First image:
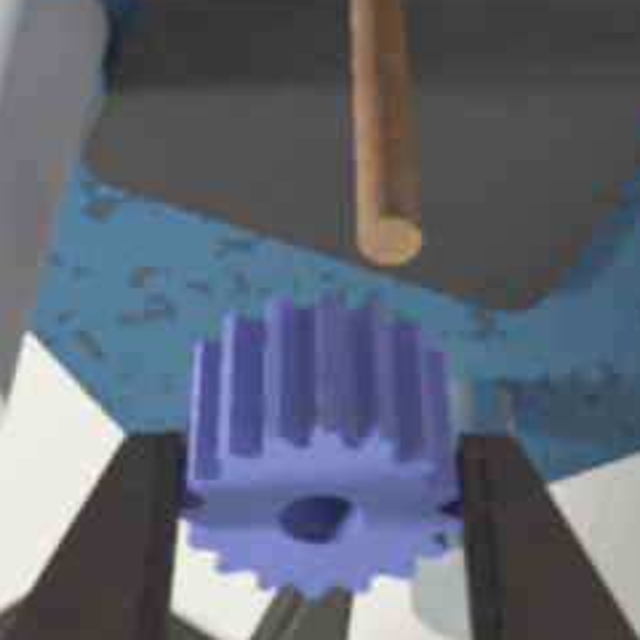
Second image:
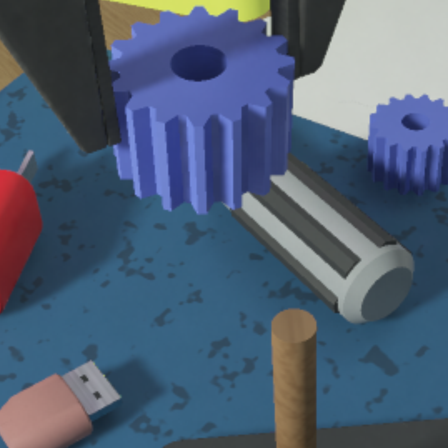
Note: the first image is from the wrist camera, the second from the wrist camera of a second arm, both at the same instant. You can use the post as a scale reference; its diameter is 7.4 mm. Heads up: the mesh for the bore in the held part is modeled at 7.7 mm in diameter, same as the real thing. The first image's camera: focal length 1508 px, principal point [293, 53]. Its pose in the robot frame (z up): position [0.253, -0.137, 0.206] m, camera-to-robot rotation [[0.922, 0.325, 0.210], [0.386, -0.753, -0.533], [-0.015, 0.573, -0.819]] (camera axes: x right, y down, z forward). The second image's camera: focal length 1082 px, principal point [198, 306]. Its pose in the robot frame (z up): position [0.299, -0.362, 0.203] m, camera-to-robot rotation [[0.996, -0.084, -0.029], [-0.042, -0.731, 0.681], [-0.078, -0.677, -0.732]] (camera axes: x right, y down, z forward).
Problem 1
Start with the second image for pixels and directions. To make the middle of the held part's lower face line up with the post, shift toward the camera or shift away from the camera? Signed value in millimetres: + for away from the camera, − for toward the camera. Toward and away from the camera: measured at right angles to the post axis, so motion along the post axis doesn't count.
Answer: -6.2
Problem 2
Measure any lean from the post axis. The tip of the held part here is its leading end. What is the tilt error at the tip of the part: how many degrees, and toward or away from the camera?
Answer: 3° away from the camera
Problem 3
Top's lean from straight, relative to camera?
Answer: 3° toward the camera.
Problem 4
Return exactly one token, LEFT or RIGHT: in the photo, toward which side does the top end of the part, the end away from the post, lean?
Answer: RIGHT
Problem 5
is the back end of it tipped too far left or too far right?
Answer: right
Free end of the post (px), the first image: [390, 241]
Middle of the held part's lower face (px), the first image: [318, 379]
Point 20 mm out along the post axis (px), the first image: [397, 366]
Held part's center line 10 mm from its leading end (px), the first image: [319, 465]
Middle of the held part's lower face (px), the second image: [202, 151]
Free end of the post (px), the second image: [293, 325]
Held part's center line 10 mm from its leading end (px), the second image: [200, 97]
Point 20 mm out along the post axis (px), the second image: [292, 236]
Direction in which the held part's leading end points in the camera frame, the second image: [0.03, 0.64, 0.77]
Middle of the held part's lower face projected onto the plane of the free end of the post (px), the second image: [217, 302]
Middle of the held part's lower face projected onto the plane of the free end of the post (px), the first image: [318, 171]
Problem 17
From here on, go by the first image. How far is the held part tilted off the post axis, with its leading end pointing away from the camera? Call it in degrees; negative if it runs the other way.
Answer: -4
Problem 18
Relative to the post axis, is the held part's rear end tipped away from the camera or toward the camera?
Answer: Away
